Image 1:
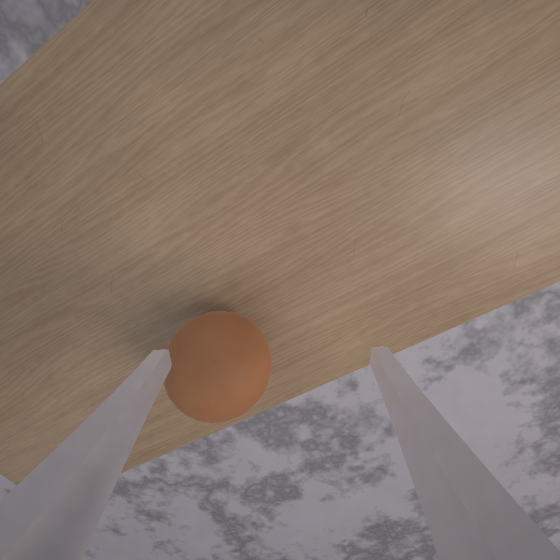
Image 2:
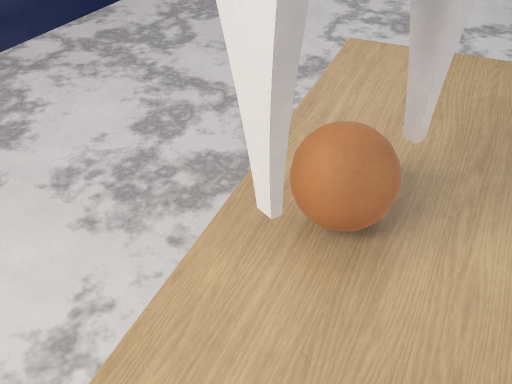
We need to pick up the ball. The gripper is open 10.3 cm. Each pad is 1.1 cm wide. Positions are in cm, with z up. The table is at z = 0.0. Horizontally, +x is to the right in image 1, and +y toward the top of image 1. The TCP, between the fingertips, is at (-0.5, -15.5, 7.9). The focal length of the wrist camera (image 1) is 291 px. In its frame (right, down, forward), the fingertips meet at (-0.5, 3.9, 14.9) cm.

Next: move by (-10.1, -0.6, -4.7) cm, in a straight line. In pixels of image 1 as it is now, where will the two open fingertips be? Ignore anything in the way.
(49, 319) and (199, 317)

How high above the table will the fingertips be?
3.2 cm

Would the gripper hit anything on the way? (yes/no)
yes

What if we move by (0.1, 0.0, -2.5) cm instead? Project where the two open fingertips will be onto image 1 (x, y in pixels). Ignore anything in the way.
(186, 330) and (360, 328)

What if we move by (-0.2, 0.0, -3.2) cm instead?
(185, 324) and (352, 322)

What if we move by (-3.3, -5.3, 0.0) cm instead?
(127, 430) and (302, 429)

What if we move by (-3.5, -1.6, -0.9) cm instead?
(119, 368) and (300, 366)
